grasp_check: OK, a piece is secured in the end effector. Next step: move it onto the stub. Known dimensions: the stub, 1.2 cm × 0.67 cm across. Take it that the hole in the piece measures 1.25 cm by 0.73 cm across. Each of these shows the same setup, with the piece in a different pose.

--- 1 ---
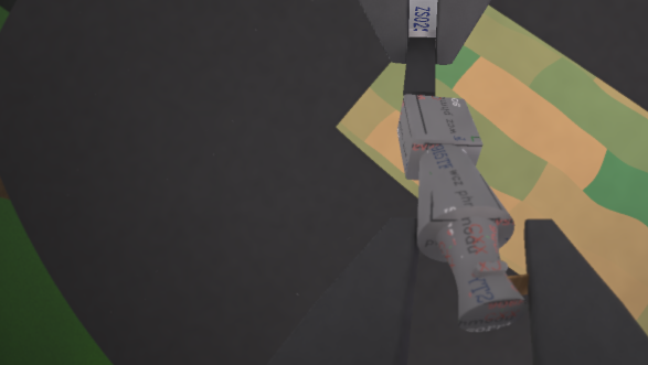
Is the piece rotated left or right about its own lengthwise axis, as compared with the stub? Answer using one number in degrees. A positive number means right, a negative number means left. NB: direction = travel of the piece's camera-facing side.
11

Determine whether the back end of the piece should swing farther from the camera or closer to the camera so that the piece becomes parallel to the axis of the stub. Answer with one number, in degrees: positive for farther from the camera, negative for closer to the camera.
1

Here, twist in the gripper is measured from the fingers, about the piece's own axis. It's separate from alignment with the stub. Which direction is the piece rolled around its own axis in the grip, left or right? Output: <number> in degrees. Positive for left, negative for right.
-16

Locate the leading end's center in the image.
(430, 115)

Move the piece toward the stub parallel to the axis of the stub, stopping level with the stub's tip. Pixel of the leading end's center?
(430, 98)

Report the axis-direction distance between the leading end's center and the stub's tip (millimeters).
10.6 mm

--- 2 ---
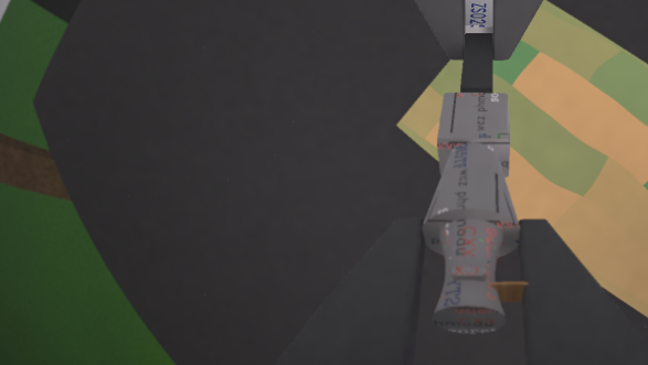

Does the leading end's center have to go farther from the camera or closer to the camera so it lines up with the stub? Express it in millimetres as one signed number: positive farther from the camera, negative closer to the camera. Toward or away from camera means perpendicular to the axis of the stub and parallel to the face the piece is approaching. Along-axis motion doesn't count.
0.0

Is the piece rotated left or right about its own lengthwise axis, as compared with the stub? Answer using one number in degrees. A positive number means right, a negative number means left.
0

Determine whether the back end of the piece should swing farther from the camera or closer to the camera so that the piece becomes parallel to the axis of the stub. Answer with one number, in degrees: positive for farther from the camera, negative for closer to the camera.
0

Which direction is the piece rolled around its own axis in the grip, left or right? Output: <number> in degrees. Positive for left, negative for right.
0

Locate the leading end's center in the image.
(475, 111)

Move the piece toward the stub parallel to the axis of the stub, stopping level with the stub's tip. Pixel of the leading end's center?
(476, 94)

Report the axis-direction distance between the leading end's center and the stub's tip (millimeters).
10.2 mm

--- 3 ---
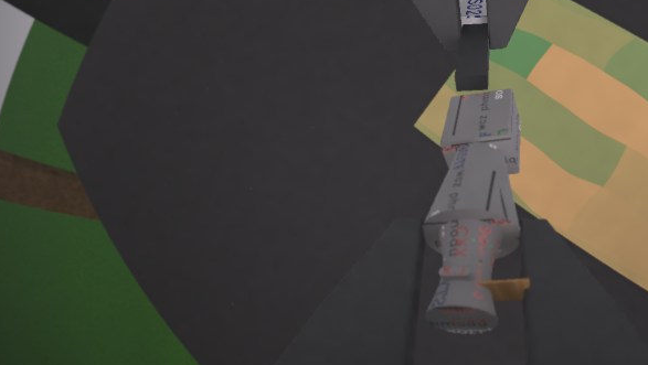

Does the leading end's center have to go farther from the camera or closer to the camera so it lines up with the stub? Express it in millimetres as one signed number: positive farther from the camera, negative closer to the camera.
-2.6

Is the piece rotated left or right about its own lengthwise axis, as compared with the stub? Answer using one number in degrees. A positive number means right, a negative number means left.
-8

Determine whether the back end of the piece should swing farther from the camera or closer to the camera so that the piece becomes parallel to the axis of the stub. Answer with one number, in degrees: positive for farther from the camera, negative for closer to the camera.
-1

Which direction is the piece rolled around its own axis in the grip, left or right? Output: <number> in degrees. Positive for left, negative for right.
13

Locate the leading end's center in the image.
(486, 111)

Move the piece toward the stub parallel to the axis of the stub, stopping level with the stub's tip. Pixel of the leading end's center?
(486, 90)

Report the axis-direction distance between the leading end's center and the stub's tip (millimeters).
13.0 mm
